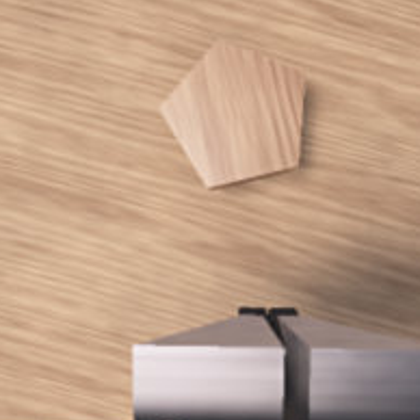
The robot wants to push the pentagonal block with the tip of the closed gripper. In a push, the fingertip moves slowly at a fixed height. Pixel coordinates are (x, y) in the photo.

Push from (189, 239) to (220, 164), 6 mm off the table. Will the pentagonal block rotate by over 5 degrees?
No
